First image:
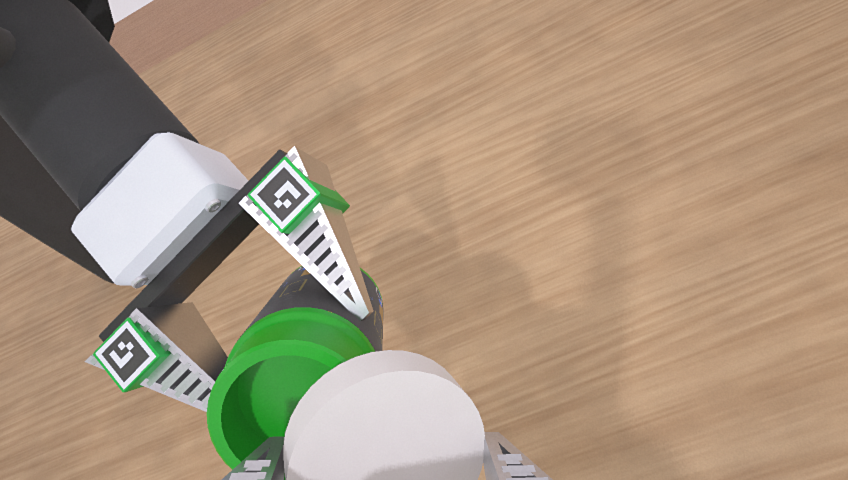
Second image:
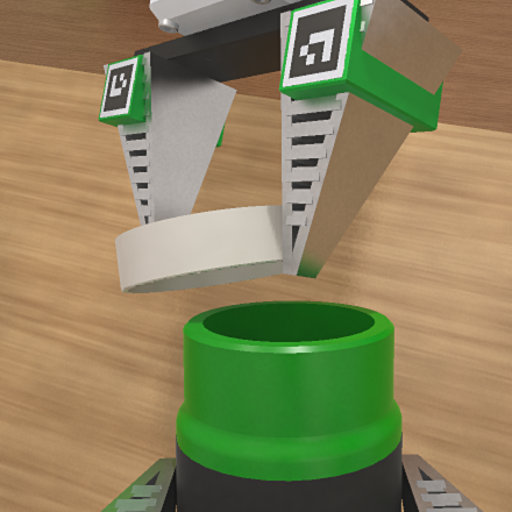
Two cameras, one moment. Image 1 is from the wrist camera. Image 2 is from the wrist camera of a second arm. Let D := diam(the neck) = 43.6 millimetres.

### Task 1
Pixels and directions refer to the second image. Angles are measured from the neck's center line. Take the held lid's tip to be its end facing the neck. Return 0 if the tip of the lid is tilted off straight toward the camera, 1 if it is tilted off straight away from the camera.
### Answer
0
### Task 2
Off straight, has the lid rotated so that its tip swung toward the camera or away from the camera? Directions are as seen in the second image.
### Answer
Toward the camera
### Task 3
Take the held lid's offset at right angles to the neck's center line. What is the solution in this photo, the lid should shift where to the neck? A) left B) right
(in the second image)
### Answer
B
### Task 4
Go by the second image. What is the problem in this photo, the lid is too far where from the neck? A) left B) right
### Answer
A
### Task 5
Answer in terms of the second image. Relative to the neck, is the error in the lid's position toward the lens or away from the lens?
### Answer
Away from the lens
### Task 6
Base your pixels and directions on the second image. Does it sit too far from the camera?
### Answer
Yes.
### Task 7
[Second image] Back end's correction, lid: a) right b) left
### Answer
a
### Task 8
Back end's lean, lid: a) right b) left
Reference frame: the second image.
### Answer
b
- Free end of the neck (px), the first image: (290, 419)
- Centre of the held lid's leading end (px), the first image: (380, 437)
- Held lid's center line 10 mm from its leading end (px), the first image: (390, 461)
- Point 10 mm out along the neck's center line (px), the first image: (282, 440)
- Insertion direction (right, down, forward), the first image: [-0.07, -0.17, 0.98]
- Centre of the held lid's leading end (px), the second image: (225, 277)
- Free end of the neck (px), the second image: (289, 319)
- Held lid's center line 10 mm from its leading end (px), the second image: (219, 236)
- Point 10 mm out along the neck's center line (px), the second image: (289, 272)
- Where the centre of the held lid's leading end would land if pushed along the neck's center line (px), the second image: (226, 303)
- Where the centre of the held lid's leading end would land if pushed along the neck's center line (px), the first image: (380, 424)
